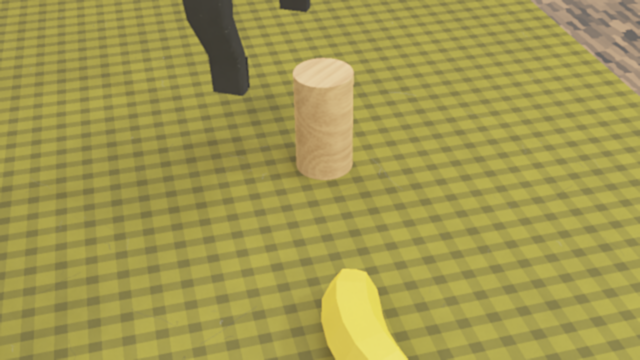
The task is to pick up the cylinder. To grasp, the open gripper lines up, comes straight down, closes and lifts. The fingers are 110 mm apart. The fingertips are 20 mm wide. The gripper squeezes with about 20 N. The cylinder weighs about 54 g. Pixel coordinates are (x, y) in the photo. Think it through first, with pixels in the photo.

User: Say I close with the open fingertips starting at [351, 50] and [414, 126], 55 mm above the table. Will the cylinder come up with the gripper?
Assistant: Way in: clear.
Between the pads: nothing. They close 11 mm to the side of it.
Answer: No
